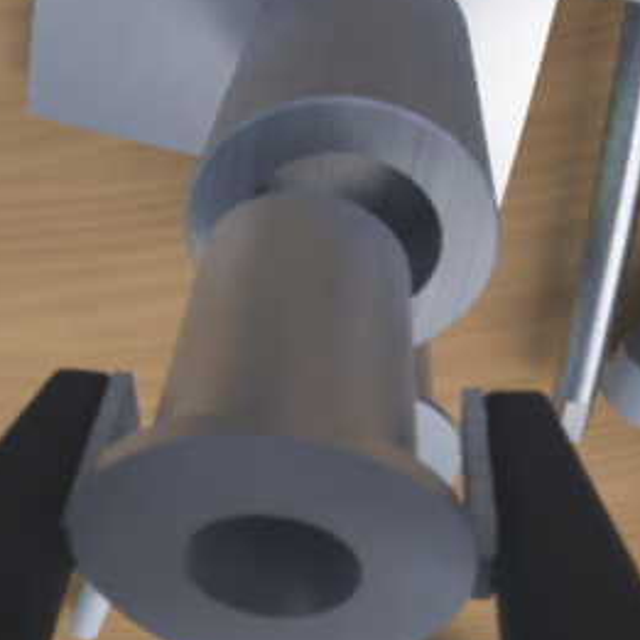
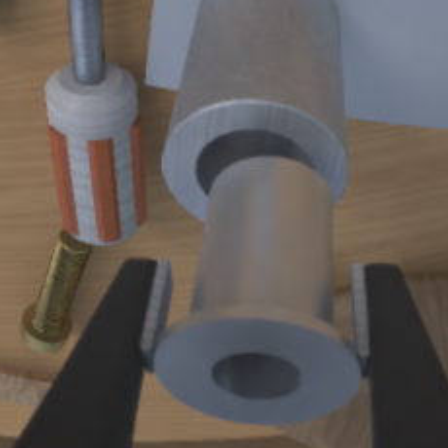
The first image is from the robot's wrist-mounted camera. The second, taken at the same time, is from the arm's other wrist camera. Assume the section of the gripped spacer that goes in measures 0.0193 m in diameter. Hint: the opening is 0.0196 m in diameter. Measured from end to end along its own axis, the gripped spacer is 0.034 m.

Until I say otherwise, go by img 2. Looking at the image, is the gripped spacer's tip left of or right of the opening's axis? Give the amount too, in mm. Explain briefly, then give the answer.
Tip at (271, 201), opening at (254, 174)
Gap along the axis ≈ 6.6 mm
Pushed straight in, it lands at (272, 174)
Its miss has a component of 18.2 px right
Scale that way ≈ 6.14 px/mm
Offset = 18.2 / 6.14 = 3.0 mm
Answer: right, 3.0 mm
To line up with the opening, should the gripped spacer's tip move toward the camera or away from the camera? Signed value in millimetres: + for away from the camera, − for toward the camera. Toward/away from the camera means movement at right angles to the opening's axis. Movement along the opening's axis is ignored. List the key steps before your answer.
Img 2: tip at (271, 201), opening at (254, 174)
Img 1: tip at (304, 280), opening at (341, 240)
Let g be the gap along the axis, d the offset away from img 2's camera, and s the offset to the right in img 2
s ≈ 3.0 mm
In img 2 it looks 4.1 mm out along the axis: 0.67 g + 0.74 d - 0.01 s = 4.1
In img 1 it looks 4.0 mm out along the axis: 0.55 g - 0.83 d + 0.01 s = 4.0
Solving: g = 6.6 mm, d = -0.4 mm
Answer: 0.4
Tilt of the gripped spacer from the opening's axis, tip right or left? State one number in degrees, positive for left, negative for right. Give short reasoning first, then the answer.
Tip at (271, 201)
30 mm back along its center line: (258, 354)
If it were straight, that would be at (262, 355)
The difference has a component of 4.0 px left
At about 7.82 px/mm, that's 4.0 / 7.82 = 0.5 mm
Its rear end leans asin(0.5 / 30) = 1° that way, so its tip points right
Answer: -1
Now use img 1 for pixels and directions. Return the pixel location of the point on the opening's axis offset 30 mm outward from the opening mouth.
(319, 462)
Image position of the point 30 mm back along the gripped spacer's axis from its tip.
(275, 529)
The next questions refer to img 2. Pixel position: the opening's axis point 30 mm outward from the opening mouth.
(242, 316)
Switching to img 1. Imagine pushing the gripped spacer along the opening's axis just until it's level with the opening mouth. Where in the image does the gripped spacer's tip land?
(310, 240)
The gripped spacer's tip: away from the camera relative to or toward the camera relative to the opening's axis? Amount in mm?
away, 0.5 mm
